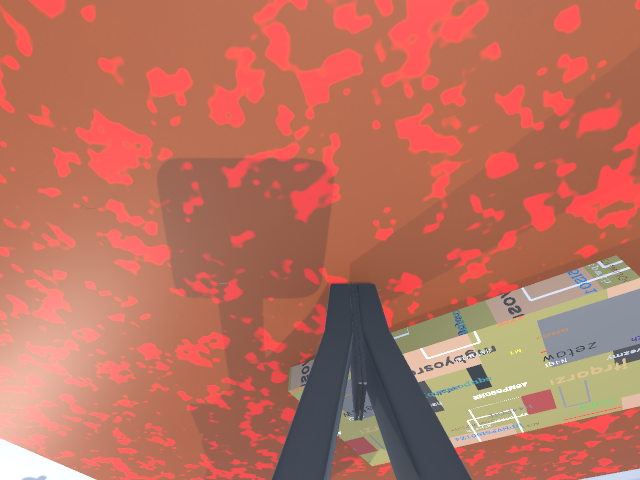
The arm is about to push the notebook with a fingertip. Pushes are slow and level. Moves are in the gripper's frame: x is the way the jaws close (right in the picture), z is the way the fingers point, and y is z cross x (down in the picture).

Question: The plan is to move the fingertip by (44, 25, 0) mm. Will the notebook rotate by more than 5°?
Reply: Yes

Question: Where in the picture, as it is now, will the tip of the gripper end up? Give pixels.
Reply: (459, 347)

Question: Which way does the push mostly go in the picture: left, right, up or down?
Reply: right

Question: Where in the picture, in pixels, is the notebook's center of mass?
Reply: (465, 385)
